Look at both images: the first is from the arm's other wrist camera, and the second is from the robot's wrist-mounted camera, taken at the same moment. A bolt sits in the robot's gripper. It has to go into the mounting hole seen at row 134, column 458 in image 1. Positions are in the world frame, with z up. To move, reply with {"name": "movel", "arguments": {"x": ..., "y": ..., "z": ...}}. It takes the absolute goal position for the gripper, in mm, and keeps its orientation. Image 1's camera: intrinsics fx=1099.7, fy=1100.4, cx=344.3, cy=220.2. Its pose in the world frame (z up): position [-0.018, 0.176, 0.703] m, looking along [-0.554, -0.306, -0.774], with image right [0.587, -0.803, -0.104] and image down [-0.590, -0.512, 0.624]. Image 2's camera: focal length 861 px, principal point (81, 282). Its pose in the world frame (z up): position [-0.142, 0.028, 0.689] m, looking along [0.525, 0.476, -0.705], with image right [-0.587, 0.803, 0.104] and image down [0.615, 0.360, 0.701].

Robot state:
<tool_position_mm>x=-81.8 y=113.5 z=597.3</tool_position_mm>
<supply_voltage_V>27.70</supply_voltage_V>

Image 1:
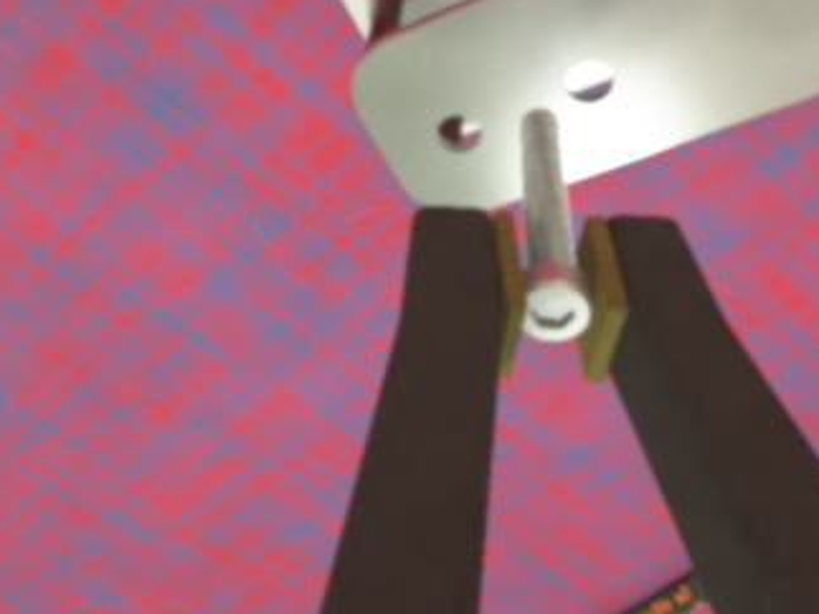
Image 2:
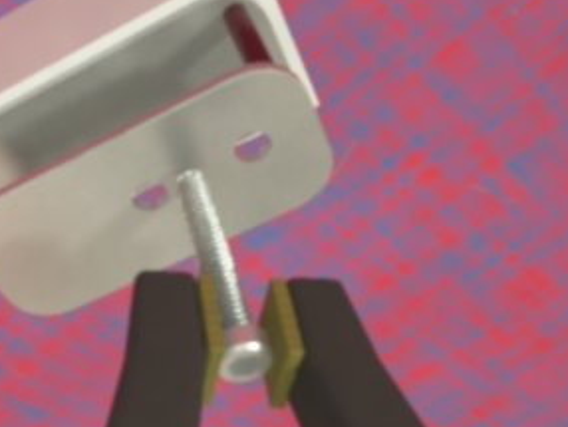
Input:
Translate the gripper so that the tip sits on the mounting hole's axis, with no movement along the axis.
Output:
{"name": "movel", "arguments": {"x": -92.4, "y": 120.0, "z": 597.3}}

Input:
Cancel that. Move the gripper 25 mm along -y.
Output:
{"name": "movel", "arguments": {"x": -81.8, "y": 88.5, "z": 597.3}}
